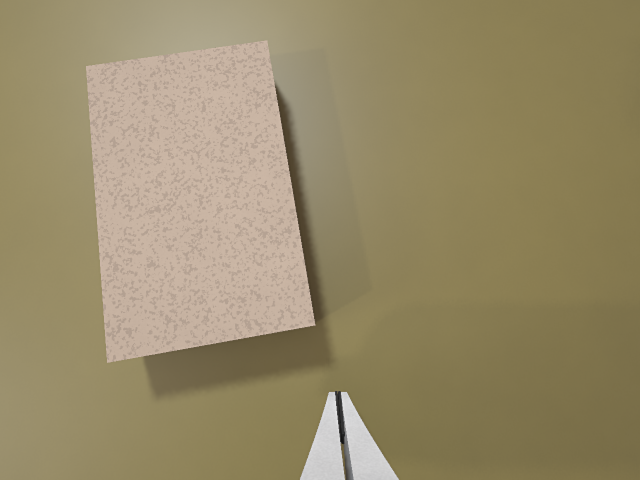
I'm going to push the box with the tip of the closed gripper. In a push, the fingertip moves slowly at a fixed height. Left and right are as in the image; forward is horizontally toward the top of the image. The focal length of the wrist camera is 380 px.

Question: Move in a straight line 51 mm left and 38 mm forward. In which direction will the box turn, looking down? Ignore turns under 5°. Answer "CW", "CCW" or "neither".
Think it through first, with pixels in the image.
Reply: The push goes from (337, 396) to (213, 299).
In the image, it goes mostly left.
The center of mass is at (204, 198).
The push's line passes below the center of mass.
Pushing left, below the center of mass, turns it clockwise.
Answer: CW

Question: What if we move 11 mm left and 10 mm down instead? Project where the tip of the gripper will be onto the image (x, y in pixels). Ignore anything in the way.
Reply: (310, 390)

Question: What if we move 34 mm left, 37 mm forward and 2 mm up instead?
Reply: (254, 302)
